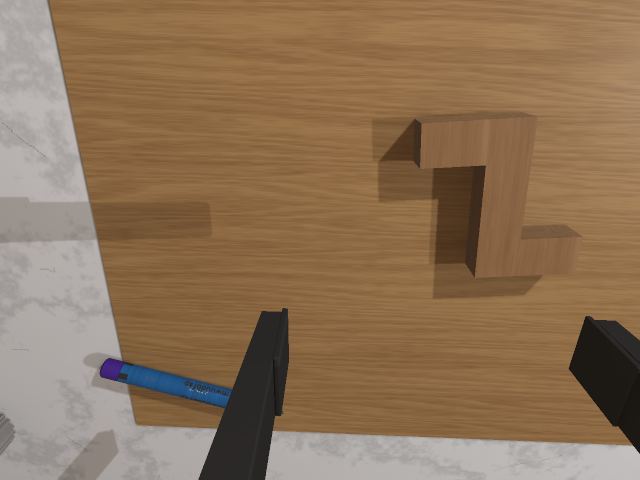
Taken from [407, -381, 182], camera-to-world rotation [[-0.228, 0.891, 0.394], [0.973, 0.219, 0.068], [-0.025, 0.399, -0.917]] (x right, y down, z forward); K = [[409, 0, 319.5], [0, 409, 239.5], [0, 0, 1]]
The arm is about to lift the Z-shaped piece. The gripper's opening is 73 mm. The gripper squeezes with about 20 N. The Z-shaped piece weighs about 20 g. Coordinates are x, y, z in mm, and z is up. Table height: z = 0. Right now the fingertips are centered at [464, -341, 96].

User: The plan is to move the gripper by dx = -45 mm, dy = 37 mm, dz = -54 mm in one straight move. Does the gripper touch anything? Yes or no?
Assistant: No
